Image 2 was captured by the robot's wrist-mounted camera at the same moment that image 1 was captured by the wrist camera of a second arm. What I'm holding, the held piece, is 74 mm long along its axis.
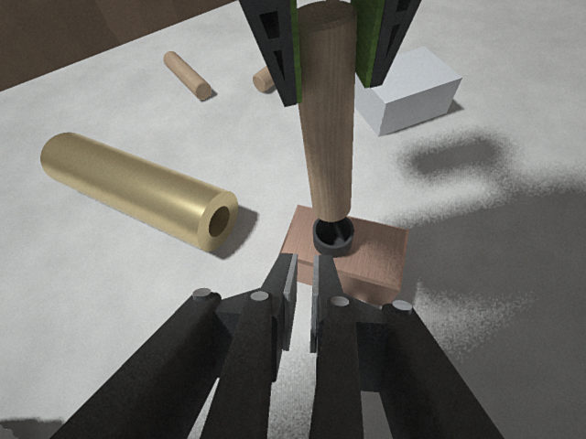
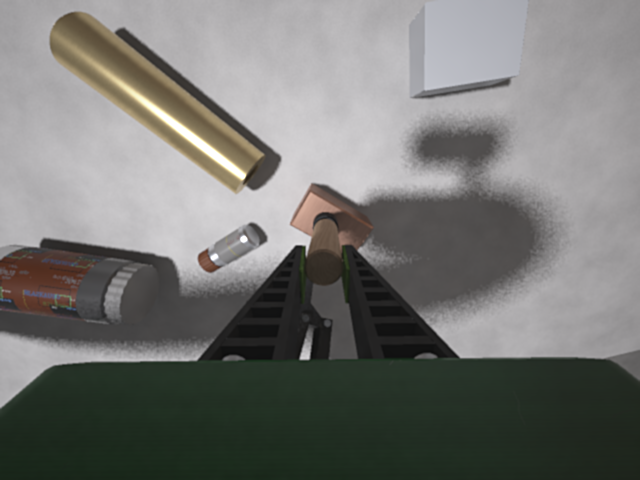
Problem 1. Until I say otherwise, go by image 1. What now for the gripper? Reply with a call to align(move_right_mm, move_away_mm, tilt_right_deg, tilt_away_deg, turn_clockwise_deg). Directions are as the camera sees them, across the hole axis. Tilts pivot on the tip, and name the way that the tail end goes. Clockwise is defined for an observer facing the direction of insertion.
align(1.3, -3.0, 4, -6, 0)
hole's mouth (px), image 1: (333, 229)
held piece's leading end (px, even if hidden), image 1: (331, 207)
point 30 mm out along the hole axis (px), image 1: (335, 192)
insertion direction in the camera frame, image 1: [0.09, 0.51, 0.86]
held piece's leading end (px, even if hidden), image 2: (325, 230)
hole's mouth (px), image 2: (325, 228)
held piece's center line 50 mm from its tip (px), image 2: (324, 251)
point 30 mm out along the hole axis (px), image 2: (326, 243)
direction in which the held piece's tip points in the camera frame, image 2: [0.03, -0.26, 0.97]
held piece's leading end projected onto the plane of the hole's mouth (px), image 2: (325, 224)
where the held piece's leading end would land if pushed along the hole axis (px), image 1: (330, 224)
